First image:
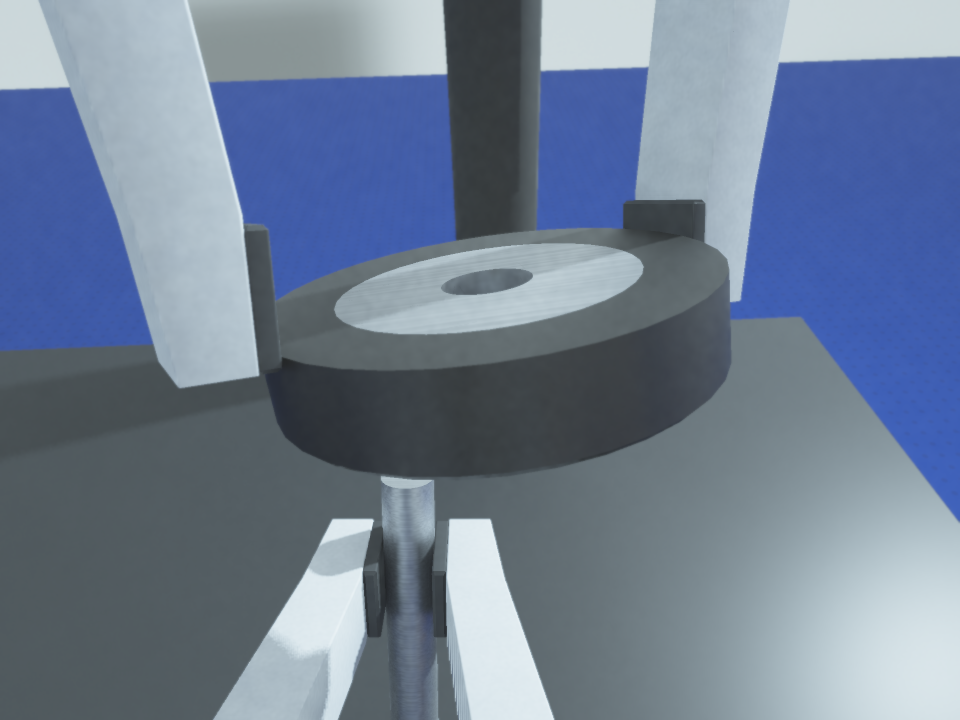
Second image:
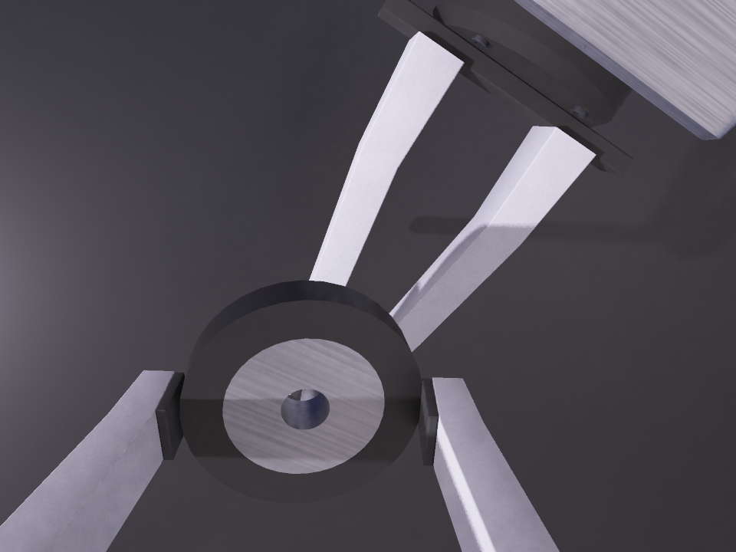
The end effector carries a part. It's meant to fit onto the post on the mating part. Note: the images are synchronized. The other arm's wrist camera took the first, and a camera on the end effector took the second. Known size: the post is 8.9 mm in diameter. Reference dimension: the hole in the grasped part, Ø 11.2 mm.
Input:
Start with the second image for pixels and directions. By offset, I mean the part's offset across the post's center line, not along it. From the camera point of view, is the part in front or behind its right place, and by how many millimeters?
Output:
In front, 28 mm
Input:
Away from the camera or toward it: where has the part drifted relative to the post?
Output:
Toward it
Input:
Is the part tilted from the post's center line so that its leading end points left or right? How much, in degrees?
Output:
left, 9 deg
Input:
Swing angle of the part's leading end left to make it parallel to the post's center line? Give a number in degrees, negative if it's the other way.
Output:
-9
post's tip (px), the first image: [407, 476]
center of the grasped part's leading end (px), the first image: [499, 369]
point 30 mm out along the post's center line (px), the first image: [402, 301]
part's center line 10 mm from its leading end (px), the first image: [488, 292]
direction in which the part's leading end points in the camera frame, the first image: [0.14, 0.93, 0.35]
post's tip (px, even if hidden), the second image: [312, 414]
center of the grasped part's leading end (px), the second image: [302, 381]
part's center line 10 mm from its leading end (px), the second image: [305, 405]
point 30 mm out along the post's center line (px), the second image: [302, 483]
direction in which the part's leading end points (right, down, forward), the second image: [-0.16, -0.38, 0.91]
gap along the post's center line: 27 mm
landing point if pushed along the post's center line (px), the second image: [311, 331]
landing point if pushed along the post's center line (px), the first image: [497, 556]
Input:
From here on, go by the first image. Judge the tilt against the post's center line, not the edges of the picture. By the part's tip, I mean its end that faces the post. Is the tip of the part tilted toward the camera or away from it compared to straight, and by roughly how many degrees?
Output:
Away from the camera, 3°
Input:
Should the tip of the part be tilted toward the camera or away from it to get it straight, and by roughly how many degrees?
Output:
Toward the camera, 3°
